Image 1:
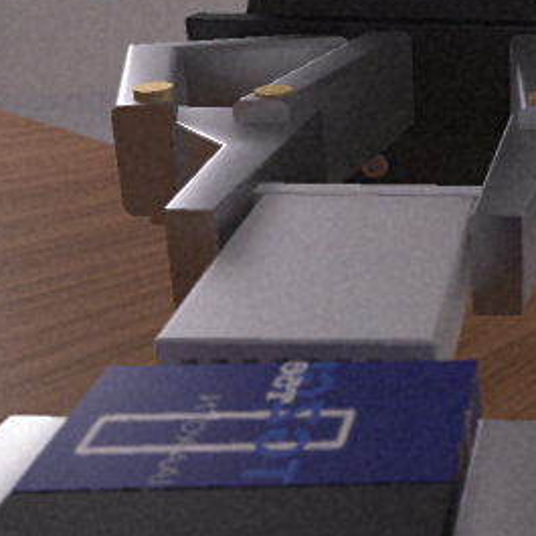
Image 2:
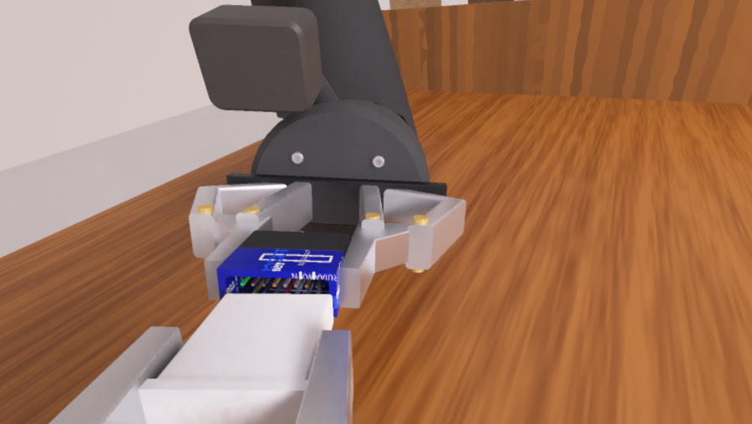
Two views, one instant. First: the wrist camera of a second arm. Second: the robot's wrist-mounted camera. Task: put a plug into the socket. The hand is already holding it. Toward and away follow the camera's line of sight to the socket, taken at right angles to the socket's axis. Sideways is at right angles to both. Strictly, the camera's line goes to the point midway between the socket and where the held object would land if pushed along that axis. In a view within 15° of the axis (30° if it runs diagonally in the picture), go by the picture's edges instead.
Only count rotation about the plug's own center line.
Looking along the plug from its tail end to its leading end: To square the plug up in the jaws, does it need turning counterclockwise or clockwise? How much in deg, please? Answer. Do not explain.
0°
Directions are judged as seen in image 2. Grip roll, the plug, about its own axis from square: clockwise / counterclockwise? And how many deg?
0°
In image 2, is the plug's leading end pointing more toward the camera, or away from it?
away
